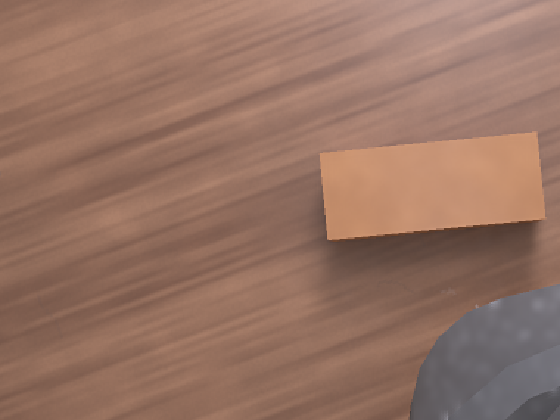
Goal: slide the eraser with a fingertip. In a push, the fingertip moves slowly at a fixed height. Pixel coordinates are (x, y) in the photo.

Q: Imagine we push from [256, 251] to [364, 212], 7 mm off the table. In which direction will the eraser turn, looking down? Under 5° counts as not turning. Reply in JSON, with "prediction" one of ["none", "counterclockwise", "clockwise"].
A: {"prediction": "none"}
